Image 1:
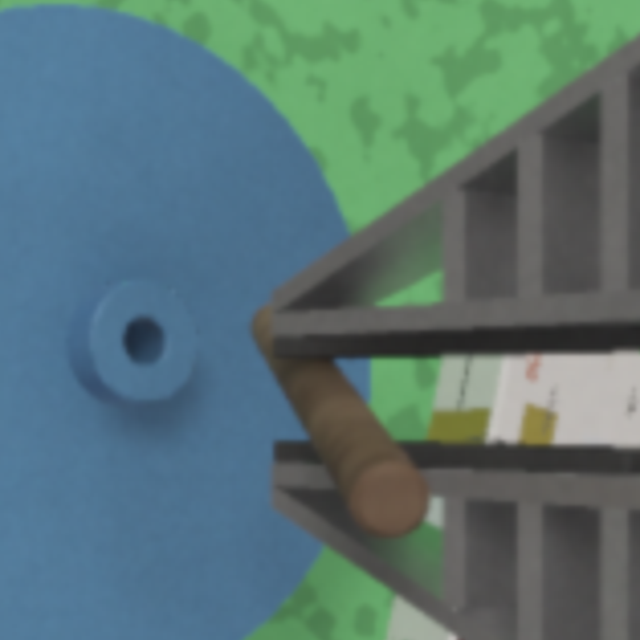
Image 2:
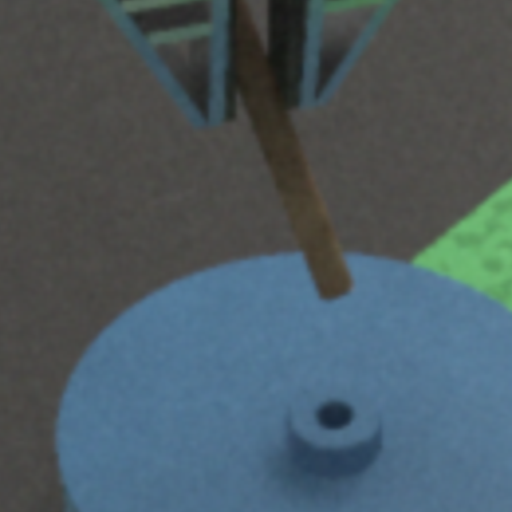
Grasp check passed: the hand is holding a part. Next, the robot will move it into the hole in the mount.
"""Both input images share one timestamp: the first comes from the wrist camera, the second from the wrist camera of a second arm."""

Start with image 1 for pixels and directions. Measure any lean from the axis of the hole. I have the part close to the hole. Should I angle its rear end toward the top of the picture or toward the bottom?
Top

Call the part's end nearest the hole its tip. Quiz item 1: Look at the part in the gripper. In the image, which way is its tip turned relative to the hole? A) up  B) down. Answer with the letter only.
A

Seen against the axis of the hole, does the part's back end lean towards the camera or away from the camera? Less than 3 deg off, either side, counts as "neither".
towards

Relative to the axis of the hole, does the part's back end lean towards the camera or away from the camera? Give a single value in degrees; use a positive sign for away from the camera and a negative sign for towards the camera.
-30

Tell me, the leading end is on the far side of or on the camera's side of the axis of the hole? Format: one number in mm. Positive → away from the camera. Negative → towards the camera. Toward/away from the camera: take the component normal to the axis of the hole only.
+0.8
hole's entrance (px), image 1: (146, 341)
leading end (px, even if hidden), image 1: (275, 326)
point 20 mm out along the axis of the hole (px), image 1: (258, 327)
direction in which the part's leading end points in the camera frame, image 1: [0.08, -0.22, 0.97]
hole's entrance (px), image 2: (334, 414)
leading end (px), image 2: (338, 294)
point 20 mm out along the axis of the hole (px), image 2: (336, 299)
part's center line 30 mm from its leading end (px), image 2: (249, 64)
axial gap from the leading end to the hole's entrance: 21.5 mm
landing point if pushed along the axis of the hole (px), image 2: (335, 419)
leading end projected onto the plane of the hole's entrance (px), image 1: (153, 341)

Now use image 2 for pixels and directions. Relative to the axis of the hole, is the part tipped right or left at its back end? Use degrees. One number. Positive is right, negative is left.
-22

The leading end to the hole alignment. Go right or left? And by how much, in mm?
left, 0.2 mm
